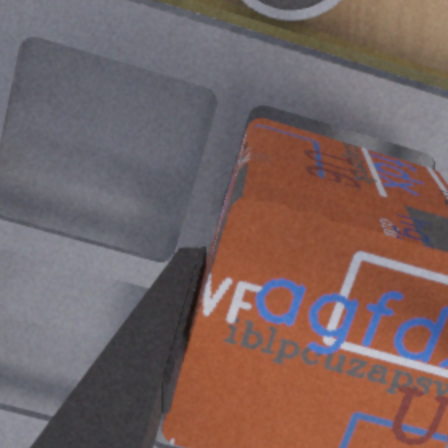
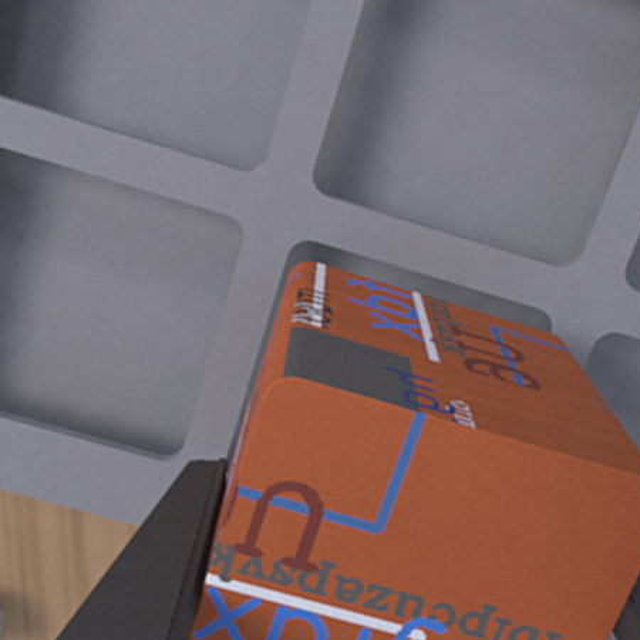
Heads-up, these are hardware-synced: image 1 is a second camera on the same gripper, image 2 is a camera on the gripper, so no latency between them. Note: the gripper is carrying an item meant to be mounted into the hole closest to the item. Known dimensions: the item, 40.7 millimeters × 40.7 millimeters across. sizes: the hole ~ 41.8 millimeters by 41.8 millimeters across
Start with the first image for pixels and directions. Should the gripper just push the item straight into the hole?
Yes. It's lined up and straight, so slide it straight in.

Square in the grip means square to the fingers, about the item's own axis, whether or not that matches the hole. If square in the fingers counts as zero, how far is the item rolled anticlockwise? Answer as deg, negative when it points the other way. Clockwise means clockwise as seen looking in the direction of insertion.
-14

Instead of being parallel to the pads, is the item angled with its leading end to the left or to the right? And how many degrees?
0 deg
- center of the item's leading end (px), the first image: [318, 234]
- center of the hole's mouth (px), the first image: [317, 216]
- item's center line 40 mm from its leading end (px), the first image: [333, 358]
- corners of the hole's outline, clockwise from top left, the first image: [252, 101], [439, 157], [375, 321], [200, 273]
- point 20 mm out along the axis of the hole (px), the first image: [322, 261]
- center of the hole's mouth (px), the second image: [384, 398]
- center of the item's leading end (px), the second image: [389, 424]
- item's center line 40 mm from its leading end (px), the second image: [410, 603]
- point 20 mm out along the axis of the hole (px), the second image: [391, 460]
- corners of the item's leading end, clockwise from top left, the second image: [295, 255], [571, 338], [473, 575], [218, 505]
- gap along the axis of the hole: 8.9 mm
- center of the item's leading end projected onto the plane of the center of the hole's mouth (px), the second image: [386, 399]
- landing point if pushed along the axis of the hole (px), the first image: [316, 216]

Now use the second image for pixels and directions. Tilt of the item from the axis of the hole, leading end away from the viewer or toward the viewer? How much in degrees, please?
0 deg
